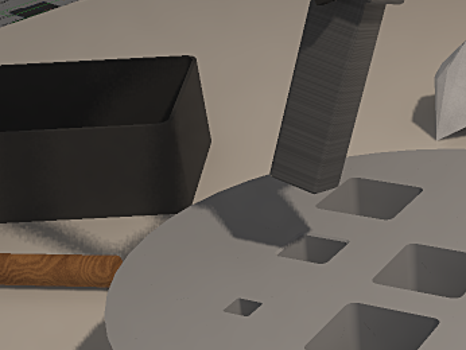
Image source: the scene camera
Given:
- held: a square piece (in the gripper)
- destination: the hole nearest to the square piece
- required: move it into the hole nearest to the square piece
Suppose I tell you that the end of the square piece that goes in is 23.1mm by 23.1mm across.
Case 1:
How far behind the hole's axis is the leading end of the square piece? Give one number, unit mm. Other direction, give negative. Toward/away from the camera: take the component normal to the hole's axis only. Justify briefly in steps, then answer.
Tip at (303, 182), hole at (312, 247)
Gap along the axis ≈ 30.0 mm
Pushed straight in, it lands at (309, 246)
Its miss has a component of 1.5 px away from the viewer
Scale that way ≈ 1.0 px/mm
Offset = 1.5 / 1.0 = 1.5 mm
So: 1.5
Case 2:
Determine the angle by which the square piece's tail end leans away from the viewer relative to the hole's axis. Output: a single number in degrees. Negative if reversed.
6
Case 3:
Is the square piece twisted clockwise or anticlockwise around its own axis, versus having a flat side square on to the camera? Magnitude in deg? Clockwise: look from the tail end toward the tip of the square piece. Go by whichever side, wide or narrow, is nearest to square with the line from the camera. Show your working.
Across its tip, its midline runs from (282, 173) to (325, 191)
Square to the camera, that would run from (279, 175) to (328, 188)
So it's rolled about 24° clockwise
So: 24° clockwise
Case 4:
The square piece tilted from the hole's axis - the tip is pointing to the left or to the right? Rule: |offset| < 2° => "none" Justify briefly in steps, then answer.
Tip at (303, 182)
50 mm back along its center line: (332, 66)
If it were straight, that would be at (293, 65)
The difference has a component of 39.1 px to the right
At about 2.49 px/mm, that's 39.1 / 2.49 = 15.7 mm
Its tail end leans asin(15.7 / 50) = 18° that way, so its tip points to the left
So: left
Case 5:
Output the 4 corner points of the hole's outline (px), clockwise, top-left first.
(275, 254), (301, 232), (348, 240), (323, 263)
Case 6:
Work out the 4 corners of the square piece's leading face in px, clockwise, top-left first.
(270, 176), (294, 170), (336, 187), (314, 194)
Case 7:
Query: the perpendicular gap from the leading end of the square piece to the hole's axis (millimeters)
1.9
